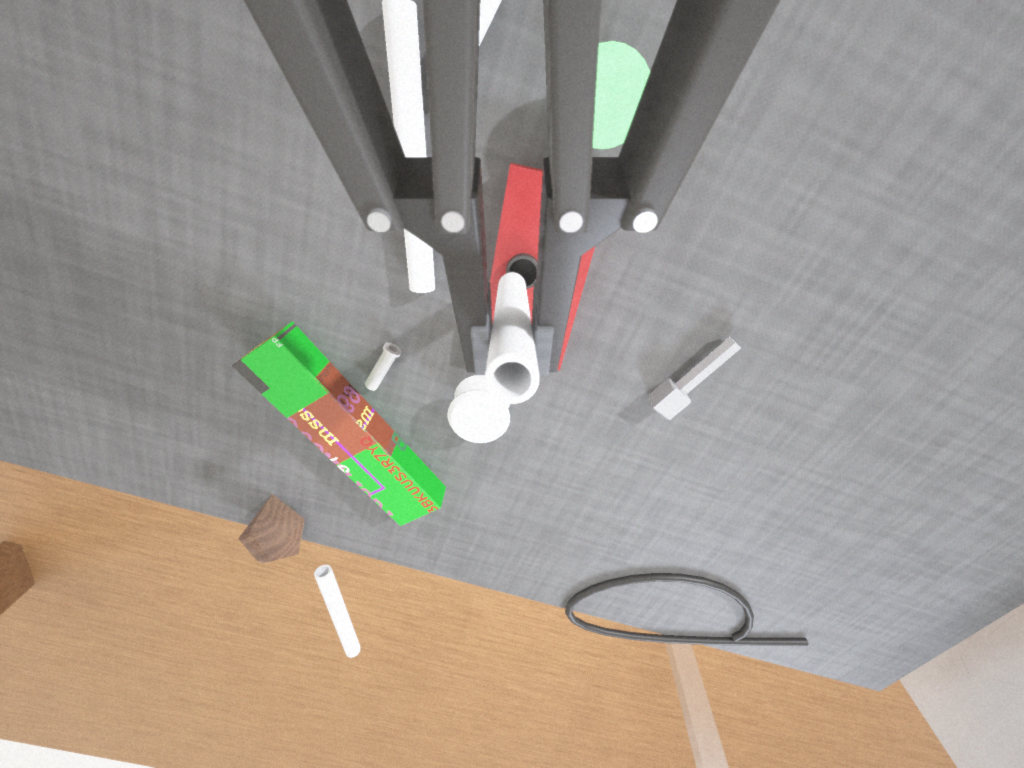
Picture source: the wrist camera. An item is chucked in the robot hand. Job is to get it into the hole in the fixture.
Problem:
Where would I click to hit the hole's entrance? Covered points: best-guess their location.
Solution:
(522, 273)

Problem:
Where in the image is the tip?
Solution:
(511, 286)

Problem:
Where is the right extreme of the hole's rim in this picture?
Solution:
(537, 275)

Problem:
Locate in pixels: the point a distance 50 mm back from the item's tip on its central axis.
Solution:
(511, 312)

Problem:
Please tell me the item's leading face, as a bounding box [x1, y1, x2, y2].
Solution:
[498, 272, 525, 299]

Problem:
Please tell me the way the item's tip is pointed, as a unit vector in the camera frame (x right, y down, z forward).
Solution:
[0.00, -0.40, 0.92]

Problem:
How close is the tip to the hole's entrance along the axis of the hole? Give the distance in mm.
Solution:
2.5 mm

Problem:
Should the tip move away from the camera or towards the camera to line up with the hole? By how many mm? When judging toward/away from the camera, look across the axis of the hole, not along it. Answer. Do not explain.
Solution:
towards, 6.1 mm

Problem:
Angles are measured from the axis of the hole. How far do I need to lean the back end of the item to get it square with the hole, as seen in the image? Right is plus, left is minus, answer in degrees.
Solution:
-1.9°

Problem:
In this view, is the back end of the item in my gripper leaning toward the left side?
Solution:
No

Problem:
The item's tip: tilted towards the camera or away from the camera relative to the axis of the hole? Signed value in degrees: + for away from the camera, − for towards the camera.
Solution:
7.1

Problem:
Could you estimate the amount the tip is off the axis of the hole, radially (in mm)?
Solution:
7.5 mm
